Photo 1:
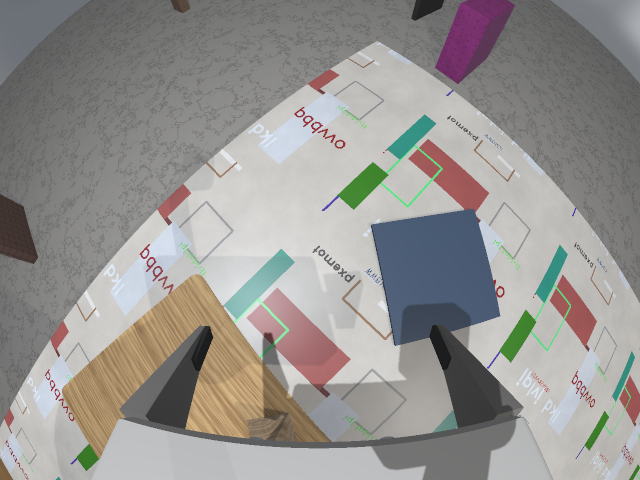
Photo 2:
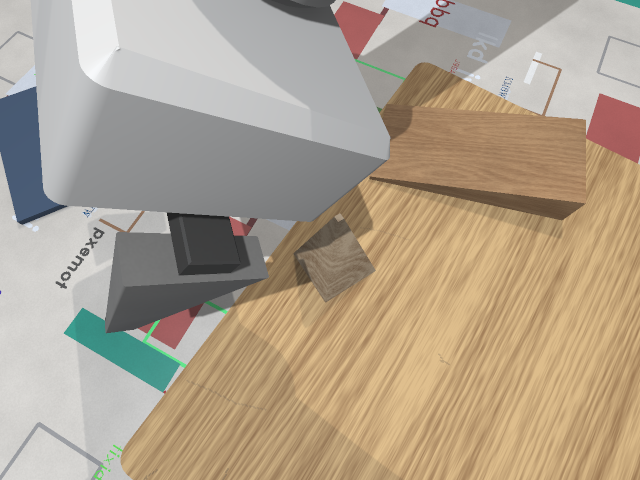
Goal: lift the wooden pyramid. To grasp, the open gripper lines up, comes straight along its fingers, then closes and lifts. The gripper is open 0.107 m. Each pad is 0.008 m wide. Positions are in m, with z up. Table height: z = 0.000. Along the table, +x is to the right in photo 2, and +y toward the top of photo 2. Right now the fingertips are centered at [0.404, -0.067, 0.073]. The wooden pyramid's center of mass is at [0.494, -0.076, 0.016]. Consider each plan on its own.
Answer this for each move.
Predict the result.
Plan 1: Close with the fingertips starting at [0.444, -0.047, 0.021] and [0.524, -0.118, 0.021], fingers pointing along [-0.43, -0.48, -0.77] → It's held firmly, and lifts cleanly.
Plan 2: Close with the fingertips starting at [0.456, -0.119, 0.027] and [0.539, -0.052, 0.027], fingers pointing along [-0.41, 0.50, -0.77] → It slips out as the fingers close.
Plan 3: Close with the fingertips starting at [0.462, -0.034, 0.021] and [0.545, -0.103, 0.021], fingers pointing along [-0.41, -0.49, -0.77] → It slips out as the fingers close.
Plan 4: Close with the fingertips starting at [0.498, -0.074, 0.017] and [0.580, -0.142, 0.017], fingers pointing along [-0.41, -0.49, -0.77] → A finger hits the wooden pyramid on the way in.
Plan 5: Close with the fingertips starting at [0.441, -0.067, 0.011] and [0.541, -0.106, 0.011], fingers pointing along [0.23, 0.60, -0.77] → It slips out as the fingers close.
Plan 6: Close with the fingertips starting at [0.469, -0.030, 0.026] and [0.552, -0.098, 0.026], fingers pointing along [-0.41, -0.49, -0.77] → The fingers miss it, and close on air.
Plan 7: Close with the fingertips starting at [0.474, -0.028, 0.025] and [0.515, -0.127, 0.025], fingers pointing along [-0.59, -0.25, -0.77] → It's held firmly, and lifts cleanly.
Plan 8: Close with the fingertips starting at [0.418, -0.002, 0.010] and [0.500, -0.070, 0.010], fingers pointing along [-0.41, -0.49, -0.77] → A finger hits the wooden pyramid on the way in.
